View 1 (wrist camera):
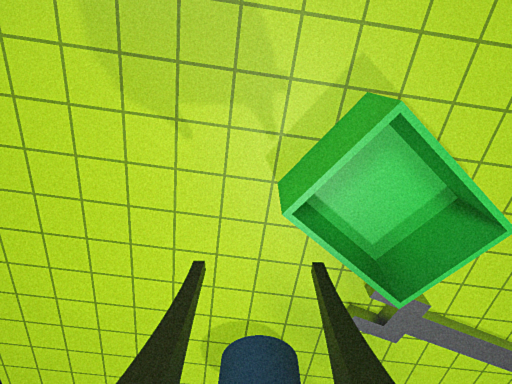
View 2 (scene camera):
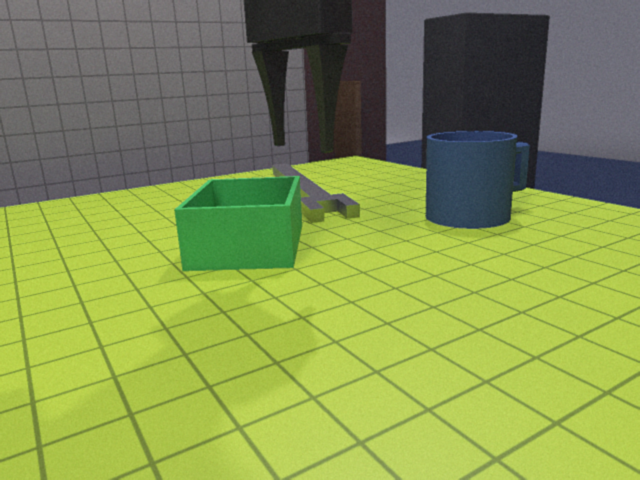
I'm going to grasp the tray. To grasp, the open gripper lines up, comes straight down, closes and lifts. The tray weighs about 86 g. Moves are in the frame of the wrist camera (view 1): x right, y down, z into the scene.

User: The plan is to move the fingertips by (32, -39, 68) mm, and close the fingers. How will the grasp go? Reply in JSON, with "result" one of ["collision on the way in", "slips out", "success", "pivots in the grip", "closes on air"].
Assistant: {"result": "success"}

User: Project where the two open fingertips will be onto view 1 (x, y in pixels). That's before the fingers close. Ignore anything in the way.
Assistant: (269, 184) and (338, 184)

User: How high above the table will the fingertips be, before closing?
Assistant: 11 mm

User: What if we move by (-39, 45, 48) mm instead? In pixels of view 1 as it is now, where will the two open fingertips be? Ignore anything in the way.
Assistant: (156, 317) and (233, 318)

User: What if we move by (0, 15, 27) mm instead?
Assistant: (214, 280) and (301, 281)
